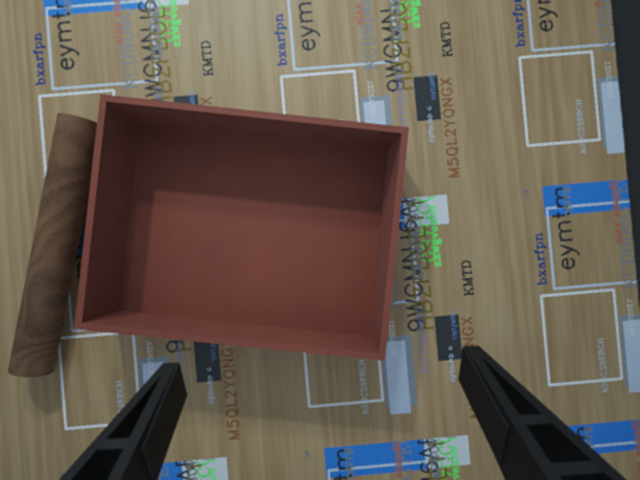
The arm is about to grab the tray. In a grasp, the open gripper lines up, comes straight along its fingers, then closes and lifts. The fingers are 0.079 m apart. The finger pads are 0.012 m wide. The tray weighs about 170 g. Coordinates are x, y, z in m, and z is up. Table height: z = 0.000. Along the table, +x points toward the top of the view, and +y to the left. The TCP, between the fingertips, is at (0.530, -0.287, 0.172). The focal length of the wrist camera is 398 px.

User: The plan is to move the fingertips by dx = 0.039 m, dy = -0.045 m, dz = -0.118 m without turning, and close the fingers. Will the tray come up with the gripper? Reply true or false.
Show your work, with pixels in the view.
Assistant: Open fingertips: (328, 243) and (463, 236)
Their height above the table: 0.054 m
Way in: clear.
Between the pads: nothing. They close 0.005 m short of it.
Answer: false

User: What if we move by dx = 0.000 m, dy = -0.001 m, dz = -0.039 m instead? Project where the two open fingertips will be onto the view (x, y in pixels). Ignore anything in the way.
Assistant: (219, 344) and (425, 332)

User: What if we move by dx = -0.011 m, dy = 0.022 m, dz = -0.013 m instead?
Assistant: (127, 400) and (376, 386)

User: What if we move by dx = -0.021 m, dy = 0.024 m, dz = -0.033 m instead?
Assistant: (149, 405) and (364, 392)

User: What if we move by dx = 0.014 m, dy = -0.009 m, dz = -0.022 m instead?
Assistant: (232, 315) and (462, 302)

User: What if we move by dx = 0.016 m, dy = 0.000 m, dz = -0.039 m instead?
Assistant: (217, 301) and (423, 290)

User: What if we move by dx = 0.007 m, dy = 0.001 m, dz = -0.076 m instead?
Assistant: (235, 310) and (400, 301)
